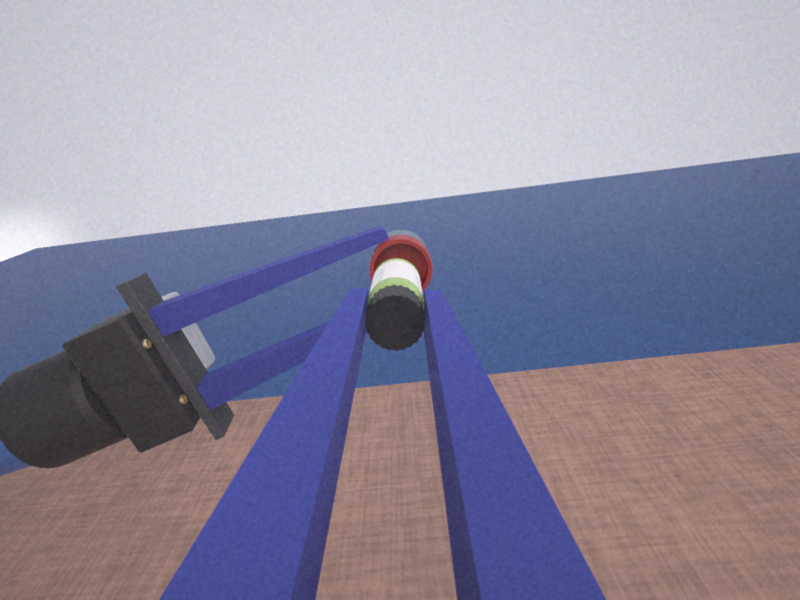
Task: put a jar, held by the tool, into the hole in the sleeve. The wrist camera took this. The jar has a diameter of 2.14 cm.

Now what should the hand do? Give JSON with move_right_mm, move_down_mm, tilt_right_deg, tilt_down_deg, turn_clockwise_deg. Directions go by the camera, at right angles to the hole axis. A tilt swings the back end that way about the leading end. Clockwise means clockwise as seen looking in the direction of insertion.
{"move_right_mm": 2.1, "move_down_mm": 0.0, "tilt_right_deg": 0, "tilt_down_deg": 0, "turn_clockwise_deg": 0}
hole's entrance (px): (400, 270)
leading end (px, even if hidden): (396, 280)
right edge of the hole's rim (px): (428, 270)
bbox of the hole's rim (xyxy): [373, 243, 428, 296]
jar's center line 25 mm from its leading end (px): (395, 297)
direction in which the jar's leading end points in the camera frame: [0.01, -0.29, 0.96]

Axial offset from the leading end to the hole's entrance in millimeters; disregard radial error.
Unclear from nearly end-on: probably 7 to 29 mm. A side view would settle it.
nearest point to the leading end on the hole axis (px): (401, 280)
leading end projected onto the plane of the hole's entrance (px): (396, 270)
